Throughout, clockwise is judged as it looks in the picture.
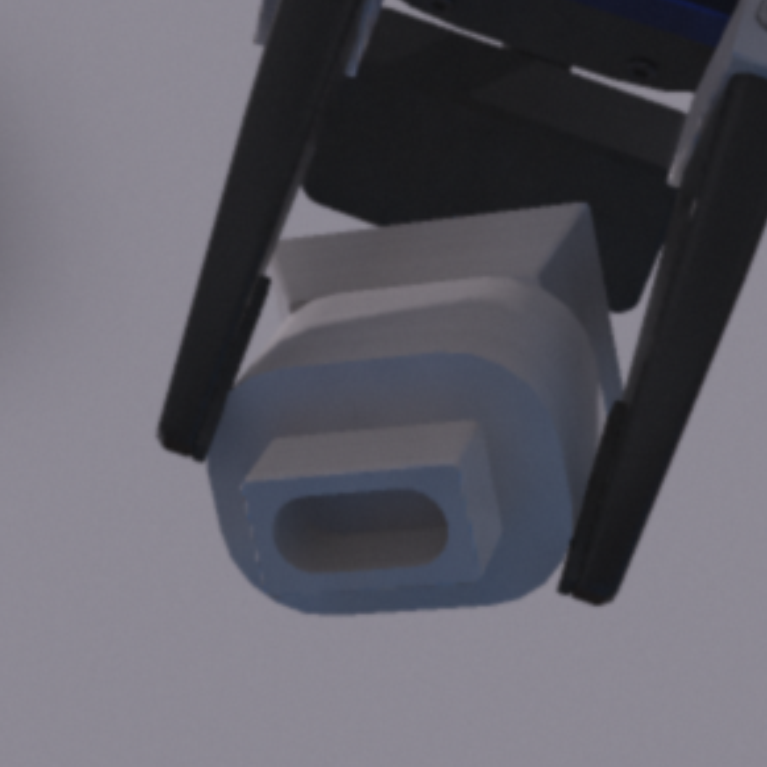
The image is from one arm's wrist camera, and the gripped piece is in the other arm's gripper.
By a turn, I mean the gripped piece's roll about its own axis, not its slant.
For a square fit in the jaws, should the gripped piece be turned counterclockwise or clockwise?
Clockwise
